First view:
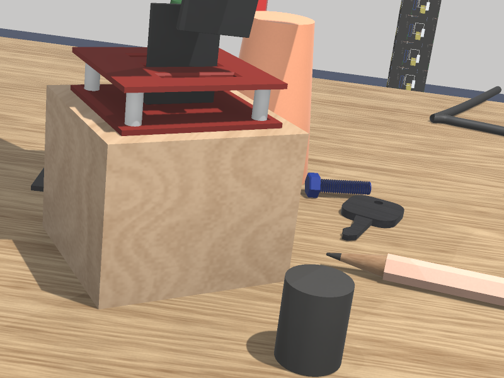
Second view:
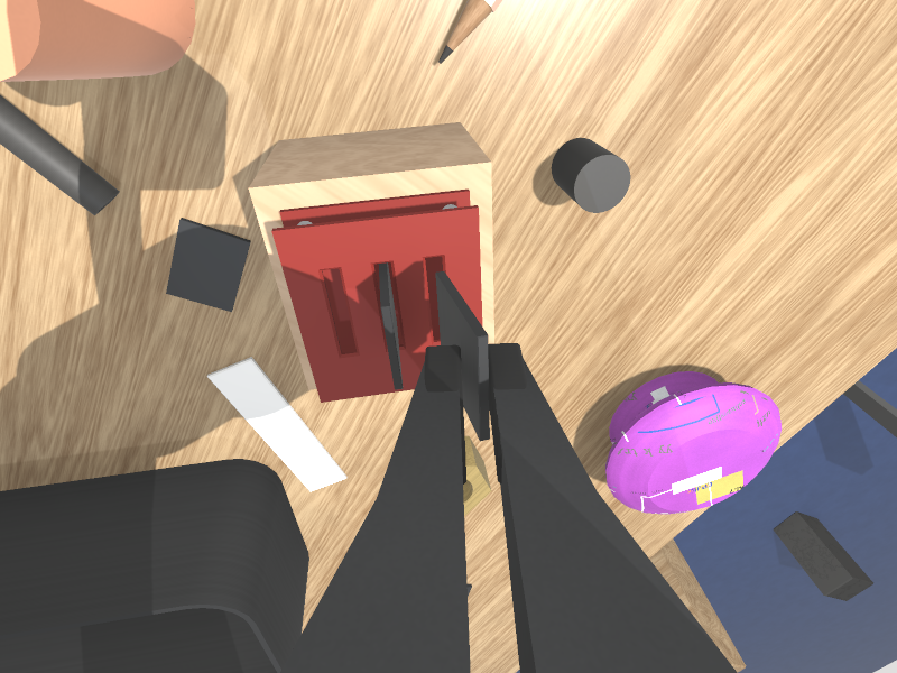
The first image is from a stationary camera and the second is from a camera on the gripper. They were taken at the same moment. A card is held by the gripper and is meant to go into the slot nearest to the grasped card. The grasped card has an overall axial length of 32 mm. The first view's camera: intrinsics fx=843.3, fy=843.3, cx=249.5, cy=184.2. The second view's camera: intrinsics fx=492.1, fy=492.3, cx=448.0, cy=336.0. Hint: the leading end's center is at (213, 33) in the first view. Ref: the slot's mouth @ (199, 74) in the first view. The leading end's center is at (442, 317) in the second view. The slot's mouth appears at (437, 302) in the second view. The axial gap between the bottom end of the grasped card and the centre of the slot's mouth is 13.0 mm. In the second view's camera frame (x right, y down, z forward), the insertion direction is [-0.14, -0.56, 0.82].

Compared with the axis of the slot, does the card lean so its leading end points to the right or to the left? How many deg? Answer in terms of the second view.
8° left
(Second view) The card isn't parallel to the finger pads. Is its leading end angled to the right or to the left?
left
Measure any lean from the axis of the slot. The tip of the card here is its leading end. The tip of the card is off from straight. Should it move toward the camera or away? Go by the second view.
toward
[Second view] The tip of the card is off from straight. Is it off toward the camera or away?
away
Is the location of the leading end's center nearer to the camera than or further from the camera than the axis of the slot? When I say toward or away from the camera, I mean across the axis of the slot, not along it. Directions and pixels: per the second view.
nearer
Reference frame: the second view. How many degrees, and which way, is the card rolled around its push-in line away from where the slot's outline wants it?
2° clockwise.
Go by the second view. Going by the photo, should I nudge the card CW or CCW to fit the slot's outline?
Nudge it 2° CCW.
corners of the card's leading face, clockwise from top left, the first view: (175, 28), (246, 35), (248, 38), (178, 30)
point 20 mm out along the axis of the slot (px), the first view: (205, 10)
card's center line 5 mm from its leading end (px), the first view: (216, 17)
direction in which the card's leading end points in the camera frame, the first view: [-0.24, 0.88, 0.41]
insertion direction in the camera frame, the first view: [-0.11, 0.93, 0.35]
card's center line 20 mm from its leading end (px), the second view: (466, 359)
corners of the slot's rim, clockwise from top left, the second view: (425, 259), (442, 257), (449, 341), (433, 343)
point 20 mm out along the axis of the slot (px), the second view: (448, 345)
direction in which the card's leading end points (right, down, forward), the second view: [-0.25, -0.47, 0.85]
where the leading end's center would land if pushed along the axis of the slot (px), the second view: (436, 291)
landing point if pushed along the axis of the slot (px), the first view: (209, 74)
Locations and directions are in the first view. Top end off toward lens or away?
toward
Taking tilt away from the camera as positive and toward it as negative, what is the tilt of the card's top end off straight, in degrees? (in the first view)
-4°
